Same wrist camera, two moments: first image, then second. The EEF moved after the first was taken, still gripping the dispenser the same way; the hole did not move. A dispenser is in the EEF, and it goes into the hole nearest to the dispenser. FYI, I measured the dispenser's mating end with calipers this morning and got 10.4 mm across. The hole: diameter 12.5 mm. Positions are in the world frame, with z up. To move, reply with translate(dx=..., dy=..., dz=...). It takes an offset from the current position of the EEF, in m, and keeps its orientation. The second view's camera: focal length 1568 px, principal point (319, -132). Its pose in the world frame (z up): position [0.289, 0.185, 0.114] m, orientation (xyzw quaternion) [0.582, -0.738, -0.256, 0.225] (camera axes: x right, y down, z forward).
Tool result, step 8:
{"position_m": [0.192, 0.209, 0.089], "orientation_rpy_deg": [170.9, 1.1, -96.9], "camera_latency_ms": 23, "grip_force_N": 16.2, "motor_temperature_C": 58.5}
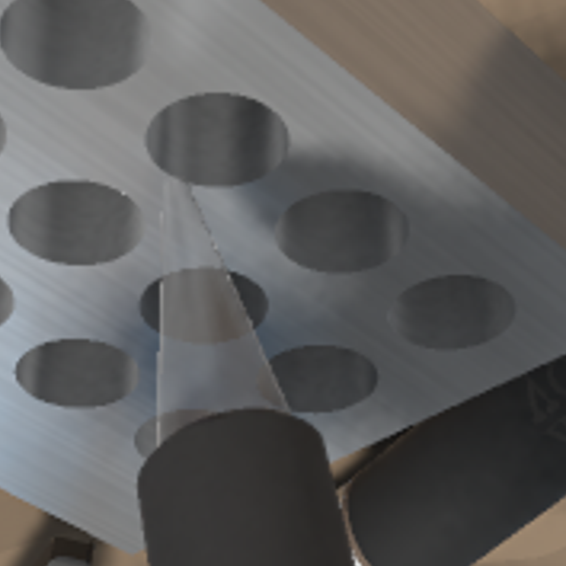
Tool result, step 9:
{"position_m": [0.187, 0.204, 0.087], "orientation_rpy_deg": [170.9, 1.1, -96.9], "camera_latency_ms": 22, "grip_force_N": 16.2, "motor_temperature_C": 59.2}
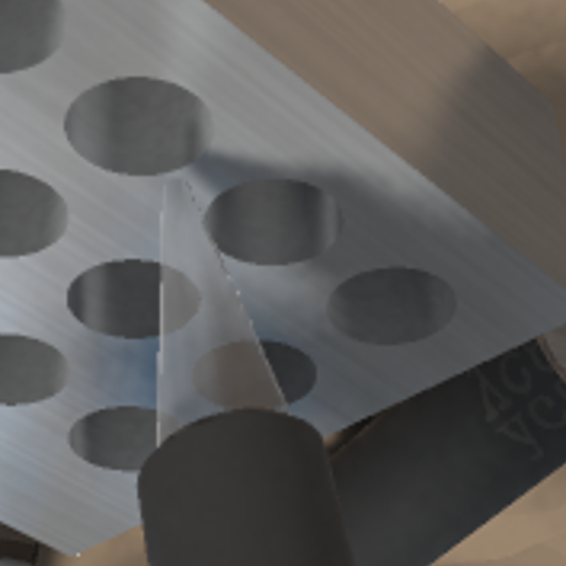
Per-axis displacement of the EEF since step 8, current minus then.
[-0.005, -0.005, -0.002]
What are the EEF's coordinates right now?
[0.187, 0.204, 0.087]
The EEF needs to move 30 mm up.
translate(dx=0.000, dy=0.000, dz=0.030)
